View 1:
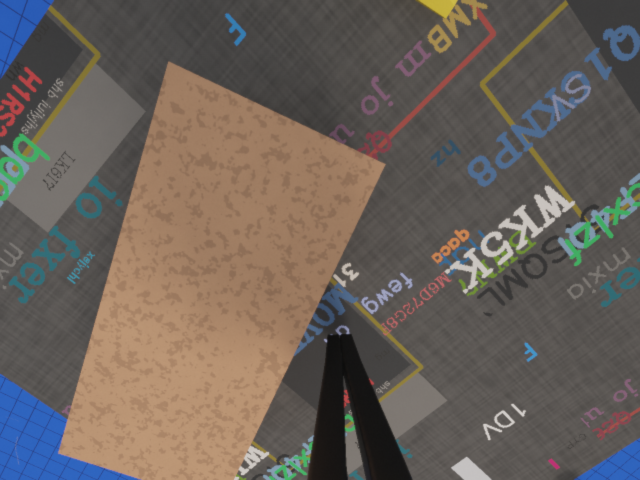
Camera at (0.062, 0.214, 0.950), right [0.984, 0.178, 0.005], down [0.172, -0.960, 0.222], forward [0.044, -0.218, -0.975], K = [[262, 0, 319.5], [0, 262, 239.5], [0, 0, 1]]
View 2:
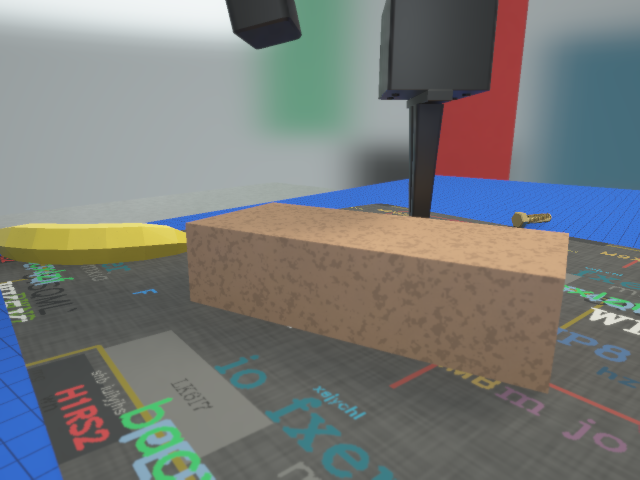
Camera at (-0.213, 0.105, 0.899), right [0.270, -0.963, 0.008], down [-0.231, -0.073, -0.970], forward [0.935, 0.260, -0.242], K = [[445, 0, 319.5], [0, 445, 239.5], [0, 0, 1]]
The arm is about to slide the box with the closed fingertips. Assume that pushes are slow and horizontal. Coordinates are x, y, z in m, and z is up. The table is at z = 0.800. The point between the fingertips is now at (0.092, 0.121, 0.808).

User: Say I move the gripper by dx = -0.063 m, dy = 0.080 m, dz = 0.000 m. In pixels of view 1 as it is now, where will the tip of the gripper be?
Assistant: (252, 194)

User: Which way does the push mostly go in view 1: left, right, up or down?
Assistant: up

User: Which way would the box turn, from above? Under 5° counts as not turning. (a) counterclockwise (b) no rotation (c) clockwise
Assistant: a

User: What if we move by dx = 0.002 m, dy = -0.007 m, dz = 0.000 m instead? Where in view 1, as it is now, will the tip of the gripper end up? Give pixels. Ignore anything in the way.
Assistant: (341, 352)

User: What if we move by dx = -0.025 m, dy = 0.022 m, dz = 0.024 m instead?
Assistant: (302, 323)

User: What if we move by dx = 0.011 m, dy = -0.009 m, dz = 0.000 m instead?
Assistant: (353, 357)
